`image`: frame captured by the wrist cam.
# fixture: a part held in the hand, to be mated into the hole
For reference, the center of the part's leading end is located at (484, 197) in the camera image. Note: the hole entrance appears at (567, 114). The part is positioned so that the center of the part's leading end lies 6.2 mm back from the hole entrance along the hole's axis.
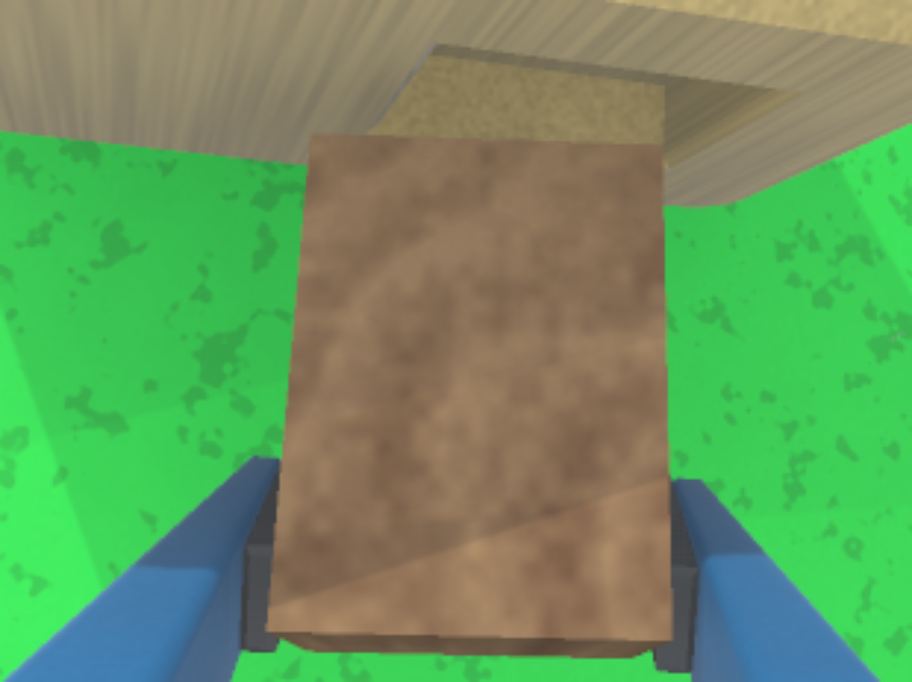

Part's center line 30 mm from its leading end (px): (470, 610)
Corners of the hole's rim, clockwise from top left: (442, 48), (786, 94), (662, 165), (379, 132)
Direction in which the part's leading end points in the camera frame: [0.02, -0.91, 0.42]
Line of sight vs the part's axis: 71°
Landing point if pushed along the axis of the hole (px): (489, 119)
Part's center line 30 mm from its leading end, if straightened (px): (458, 610)
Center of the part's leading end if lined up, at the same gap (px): (563, 194)
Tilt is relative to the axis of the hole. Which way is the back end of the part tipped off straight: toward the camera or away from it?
The back end is tipped toward the camera.
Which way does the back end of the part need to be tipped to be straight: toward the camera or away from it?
The back end needs to be tipped away from the camera.
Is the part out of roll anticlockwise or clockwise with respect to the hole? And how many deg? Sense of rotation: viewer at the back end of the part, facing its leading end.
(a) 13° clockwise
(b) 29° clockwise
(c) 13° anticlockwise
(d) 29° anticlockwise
c
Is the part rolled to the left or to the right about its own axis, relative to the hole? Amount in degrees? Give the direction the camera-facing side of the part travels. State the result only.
Left, 13°
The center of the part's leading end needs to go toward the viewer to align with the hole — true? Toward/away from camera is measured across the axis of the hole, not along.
Yes
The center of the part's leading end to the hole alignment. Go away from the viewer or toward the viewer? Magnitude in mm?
Toward, 2.8 mm
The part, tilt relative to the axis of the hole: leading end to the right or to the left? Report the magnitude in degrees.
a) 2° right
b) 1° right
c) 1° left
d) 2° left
d
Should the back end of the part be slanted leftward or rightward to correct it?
It should be slanted leftward.
